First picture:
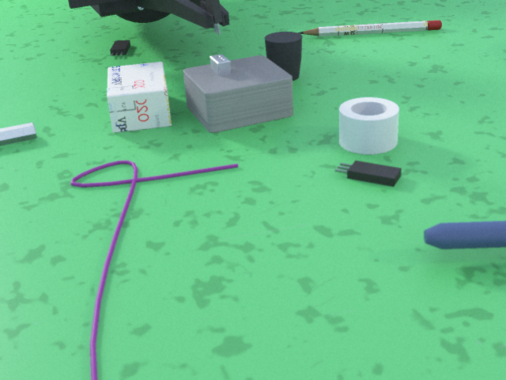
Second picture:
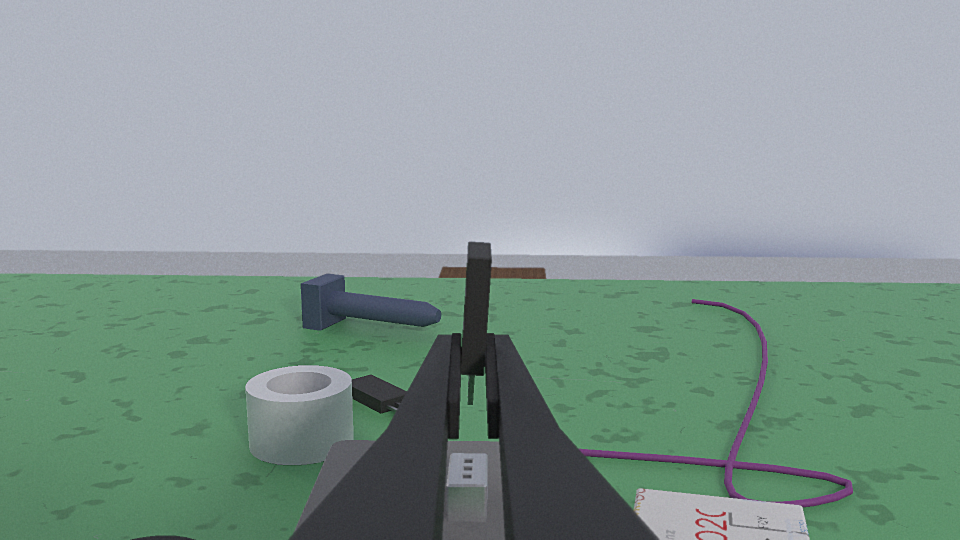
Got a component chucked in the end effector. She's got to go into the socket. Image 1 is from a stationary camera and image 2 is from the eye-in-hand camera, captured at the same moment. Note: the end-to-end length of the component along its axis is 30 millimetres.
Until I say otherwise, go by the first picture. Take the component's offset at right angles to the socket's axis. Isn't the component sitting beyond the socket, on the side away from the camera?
No
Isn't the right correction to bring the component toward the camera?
No
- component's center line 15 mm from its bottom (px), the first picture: x=213, y=7
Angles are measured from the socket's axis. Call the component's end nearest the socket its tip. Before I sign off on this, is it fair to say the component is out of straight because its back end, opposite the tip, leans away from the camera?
Yes
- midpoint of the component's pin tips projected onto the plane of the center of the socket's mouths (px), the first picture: x=219, y=58
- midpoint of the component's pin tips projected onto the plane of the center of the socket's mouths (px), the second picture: x=470, y=466
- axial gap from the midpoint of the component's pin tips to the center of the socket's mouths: 15.2 mm
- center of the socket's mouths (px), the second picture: x=467, y=468
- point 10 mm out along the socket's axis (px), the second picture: x=467, y=421
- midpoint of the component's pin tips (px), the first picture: x=217, y=33
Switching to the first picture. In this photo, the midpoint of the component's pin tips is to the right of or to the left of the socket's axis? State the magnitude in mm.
left, 0.3 mm
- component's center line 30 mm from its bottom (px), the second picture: x=479, y=251
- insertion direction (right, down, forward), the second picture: [0.00, 0.97, 0.23]
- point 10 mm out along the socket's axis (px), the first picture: x=218, y=41
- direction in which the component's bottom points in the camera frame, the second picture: [-0.06, 0.96, 0.28]
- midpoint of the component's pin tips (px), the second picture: x=470, y=396
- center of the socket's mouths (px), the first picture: x=220, y=58
